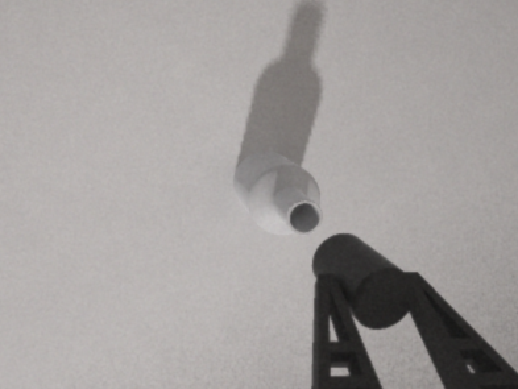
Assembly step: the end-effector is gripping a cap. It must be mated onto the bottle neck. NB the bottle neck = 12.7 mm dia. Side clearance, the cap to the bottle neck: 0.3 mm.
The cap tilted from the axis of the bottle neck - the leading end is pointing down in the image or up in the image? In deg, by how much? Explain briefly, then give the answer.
Leading end at [339, 260]
20 mm back along its center line: [381, 297]
If it were straight, that would be at [371, 290]
The difference has a component of 6.7 px down in the image
At about 3.83 px/mm, that's 6.7 / 3.83 = 1.7 mm
Its tail end leans asin(1.7 / 20) = 5° that way, so its leading end points up in the image
=> Up, 5°
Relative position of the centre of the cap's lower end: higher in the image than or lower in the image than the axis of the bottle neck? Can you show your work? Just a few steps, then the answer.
Leading end at [339, 260], bottle neck at [304, 217]
Gap along the axis ≈ 29.9 mm
Pushed straight on, it lands at [304, 227]
Its miss has a component of 9.4 px down in the image
Scale that way ≈ 2.81 px/mm
Offset = 9.4 / 2.81 = 3.3 mm
=> Lower
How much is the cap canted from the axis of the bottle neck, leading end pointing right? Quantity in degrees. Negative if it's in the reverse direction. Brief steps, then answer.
Leading end at [339, 260]
20 mm back along its center line: [381, 297]
If it were straight, that would be at [371, 290]
The difference has a component of 10.9 px right
At about 3.99 px/mm, that's 10.9 / 3.99 = 2.7 mm
Its tail end leans asin(2.7 / 20) = 8° that way, so its leading end points left
=> -8
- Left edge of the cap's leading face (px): [311, 262]
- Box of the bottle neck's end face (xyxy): [286, 200, 323, 235]
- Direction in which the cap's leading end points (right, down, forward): [-0.15, -0.22, 0.96]
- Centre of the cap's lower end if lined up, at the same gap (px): [339, 248]
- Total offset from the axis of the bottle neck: 3.4 mm
